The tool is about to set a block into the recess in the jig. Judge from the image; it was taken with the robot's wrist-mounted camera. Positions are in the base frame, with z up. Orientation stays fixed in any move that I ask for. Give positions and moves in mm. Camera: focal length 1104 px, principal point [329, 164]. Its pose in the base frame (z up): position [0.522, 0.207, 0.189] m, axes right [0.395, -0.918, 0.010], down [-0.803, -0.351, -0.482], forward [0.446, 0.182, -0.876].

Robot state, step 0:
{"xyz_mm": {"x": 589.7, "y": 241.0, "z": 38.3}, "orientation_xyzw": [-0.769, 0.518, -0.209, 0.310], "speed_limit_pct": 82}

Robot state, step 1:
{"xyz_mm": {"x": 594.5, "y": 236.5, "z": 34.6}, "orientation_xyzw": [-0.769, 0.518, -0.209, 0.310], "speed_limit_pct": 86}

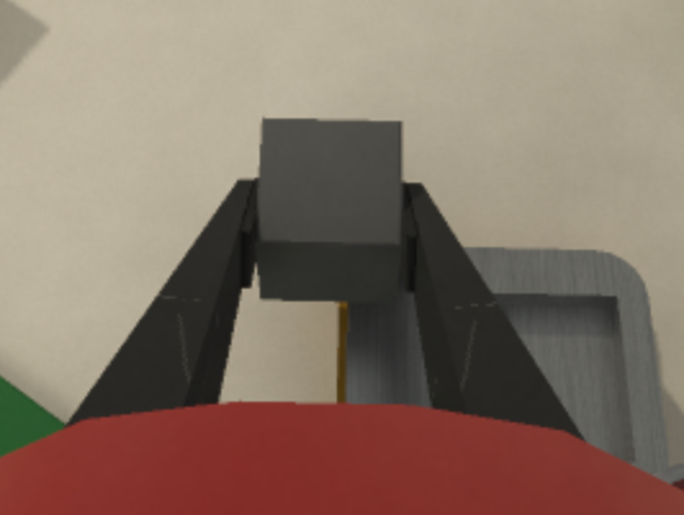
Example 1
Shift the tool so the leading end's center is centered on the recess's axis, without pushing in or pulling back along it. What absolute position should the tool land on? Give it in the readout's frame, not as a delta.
{"x": 588.9, "y": 198.4, "z": 34.6}
